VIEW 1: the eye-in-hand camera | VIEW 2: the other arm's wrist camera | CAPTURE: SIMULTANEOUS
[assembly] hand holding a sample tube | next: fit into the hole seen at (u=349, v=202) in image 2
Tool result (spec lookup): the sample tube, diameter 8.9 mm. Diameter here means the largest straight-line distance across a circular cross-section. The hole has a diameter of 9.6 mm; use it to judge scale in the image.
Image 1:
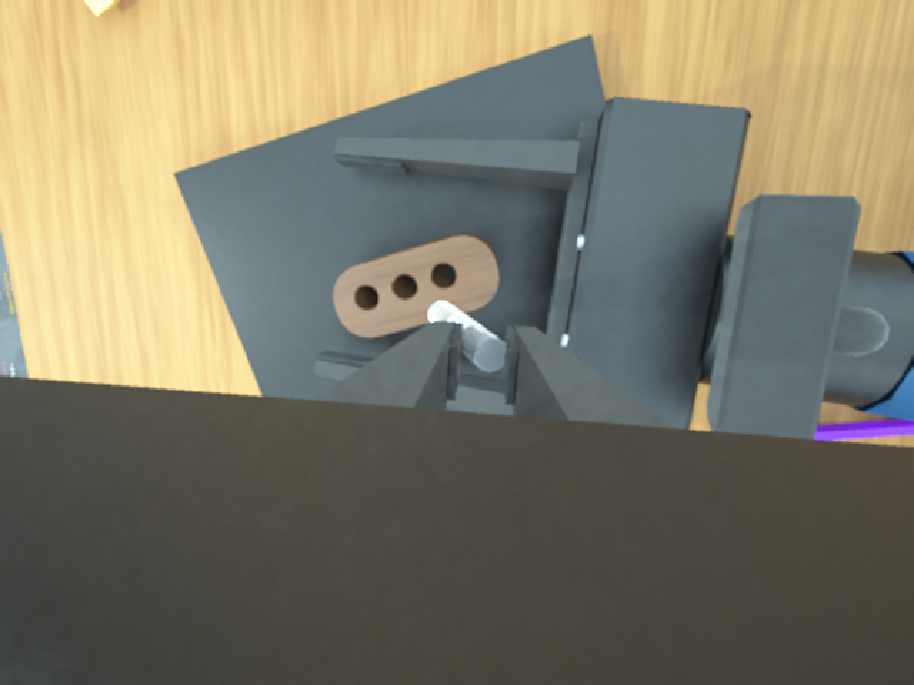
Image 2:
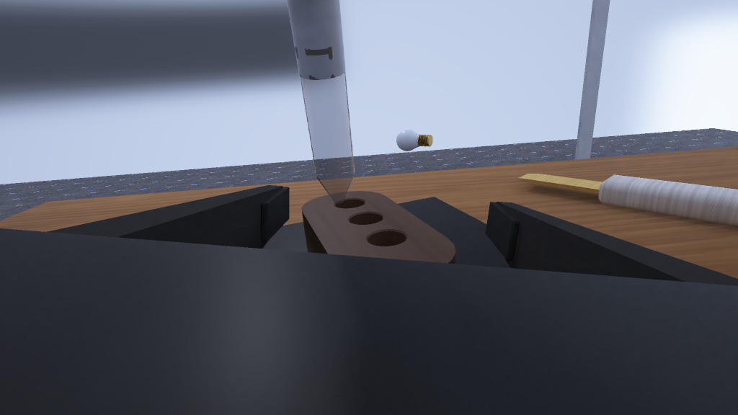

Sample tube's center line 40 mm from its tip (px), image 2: x=316, y=20
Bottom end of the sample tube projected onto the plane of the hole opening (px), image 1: x=438, y=304
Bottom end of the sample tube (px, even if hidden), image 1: x=436, y=309
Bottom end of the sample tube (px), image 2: x=338, y=201
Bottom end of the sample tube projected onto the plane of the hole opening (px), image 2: x=342, y=238
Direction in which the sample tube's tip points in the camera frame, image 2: [0.05, 0.79, 0.61]
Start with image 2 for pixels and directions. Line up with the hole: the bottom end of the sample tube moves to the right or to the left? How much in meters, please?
Right, 0.003 m
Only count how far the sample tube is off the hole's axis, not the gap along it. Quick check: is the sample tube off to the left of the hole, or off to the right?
It's off to the left.
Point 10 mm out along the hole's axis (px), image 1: x=360, y=302
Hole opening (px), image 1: x=366, y=298
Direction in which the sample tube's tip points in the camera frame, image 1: [-0.26, -0.24, 0.93]
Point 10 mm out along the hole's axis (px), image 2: x=347, y=172
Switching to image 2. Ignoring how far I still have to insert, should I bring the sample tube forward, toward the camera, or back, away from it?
I should bring it back.
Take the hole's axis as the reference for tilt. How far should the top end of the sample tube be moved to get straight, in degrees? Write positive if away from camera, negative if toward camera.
+18°
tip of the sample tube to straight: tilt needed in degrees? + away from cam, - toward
-18°
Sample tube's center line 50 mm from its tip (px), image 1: x=477, y=343
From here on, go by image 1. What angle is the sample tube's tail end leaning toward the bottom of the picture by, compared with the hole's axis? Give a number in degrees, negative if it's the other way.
0
